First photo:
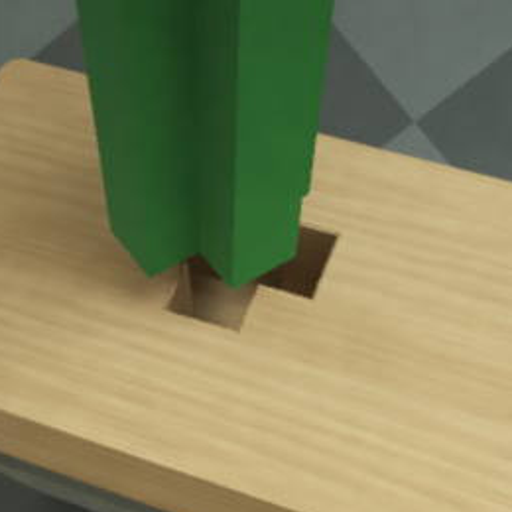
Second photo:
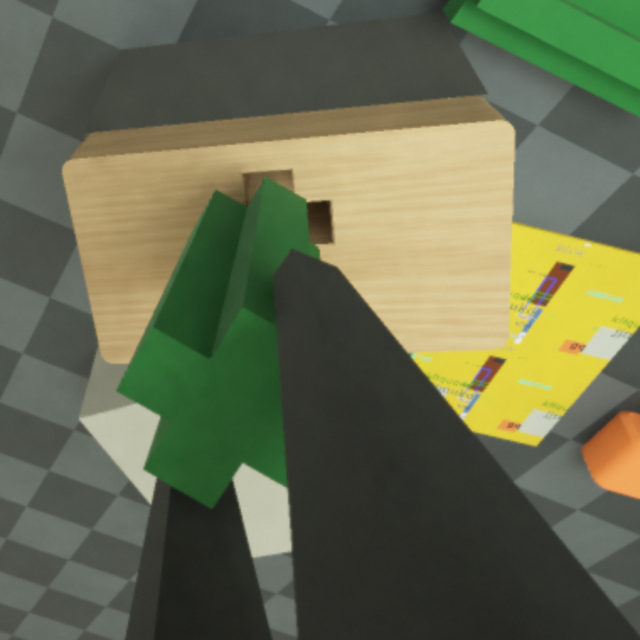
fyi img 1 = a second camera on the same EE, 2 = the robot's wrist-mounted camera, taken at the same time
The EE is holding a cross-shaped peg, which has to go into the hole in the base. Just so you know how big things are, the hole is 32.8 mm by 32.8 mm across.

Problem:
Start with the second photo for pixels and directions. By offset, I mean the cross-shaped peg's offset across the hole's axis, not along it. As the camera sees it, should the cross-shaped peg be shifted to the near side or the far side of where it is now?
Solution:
the near side
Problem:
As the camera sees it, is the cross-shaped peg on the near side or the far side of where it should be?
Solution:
the far side
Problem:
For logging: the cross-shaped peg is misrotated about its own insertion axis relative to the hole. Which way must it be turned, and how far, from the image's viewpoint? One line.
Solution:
counterclockwise 34.9 degrees
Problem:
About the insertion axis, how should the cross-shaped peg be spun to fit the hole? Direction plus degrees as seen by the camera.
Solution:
CCW 34.9°
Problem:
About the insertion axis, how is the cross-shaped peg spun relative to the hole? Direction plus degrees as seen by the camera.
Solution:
CW 34.9°
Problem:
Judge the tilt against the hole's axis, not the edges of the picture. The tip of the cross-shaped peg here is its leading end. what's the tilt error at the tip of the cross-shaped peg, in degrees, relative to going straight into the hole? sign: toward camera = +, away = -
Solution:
-8.5°
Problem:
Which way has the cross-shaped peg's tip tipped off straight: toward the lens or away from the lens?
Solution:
Away from the lens, by 8.5°.
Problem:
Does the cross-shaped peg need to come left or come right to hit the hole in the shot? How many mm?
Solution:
Right, 4 mm
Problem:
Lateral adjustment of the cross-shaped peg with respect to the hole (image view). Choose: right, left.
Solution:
Right
